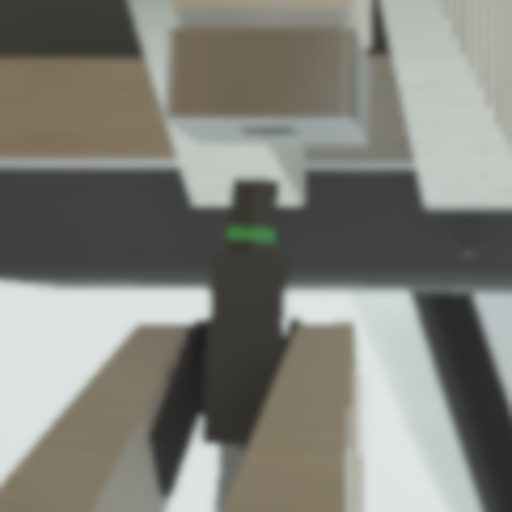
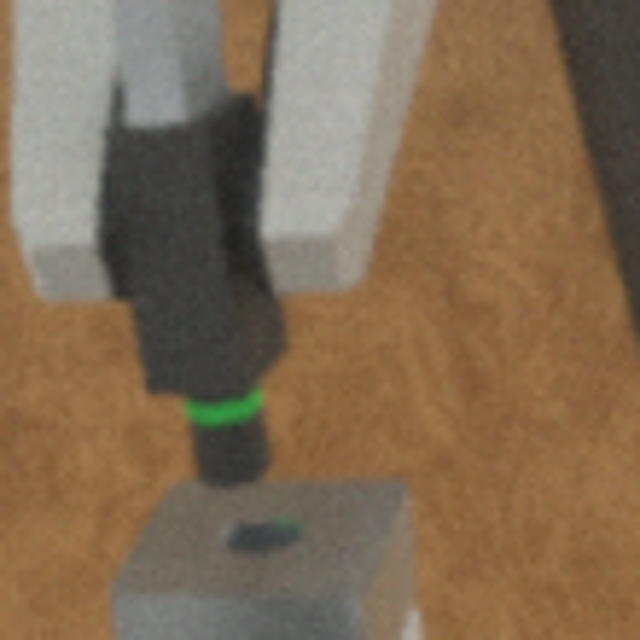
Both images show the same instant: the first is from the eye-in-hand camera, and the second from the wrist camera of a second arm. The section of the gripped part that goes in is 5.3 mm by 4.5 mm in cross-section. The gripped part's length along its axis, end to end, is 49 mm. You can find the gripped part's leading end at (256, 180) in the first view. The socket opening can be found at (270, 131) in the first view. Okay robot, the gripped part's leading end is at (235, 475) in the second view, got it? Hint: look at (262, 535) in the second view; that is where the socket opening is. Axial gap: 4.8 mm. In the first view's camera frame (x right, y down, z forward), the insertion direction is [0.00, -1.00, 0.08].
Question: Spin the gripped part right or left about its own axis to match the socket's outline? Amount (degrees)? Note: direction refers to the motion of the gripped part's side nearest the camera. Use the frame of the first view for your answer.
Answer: Hard to tell from this view: somewhere between 29° left and 4° right. I'd look again from closer, or from another side.
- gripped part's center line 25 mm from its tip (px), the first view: (239, 436)
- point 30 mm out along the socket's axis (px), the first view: (265, 440)
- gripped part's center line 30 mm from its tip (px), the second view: (169, 43)
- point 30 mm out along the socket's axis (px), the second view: (221, 110)
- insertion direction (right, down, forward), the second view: [0.00, 0.89, 0.45]
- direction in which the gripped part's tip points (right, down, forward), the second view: [0.05, 0.89, 0.46]
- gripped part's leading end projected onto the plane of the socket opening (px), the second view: (242, 538)
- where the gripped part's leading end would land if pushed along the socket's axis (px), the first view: (257, 132)
